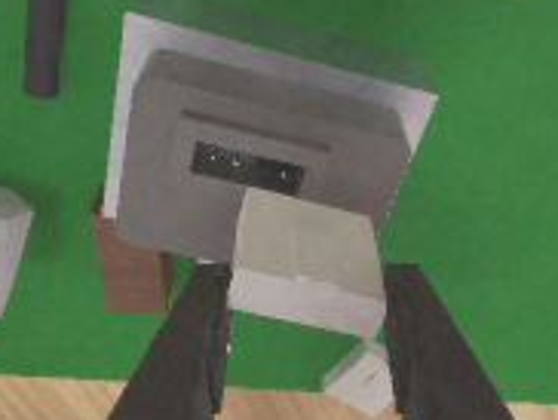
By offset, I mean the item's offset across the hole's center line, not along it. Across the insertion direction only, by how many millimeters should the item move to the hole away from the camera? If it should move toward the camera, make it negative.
+3 mm
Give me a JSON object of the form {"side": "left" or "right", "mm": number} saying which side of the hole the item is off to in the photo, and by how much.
{"side": "right", "mm": 13}
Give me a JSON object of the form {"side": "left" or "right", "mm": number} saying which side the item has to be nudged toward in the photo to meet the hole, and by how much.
{"side": "left", "mm": 13}
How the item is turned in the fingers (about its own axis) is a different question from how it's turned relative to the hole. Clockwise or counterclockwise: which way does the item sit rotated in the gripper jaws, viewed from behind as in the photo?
Clockwise
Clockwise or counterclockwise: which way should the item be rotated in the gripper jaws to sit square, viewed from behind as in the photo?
Counterclockwise
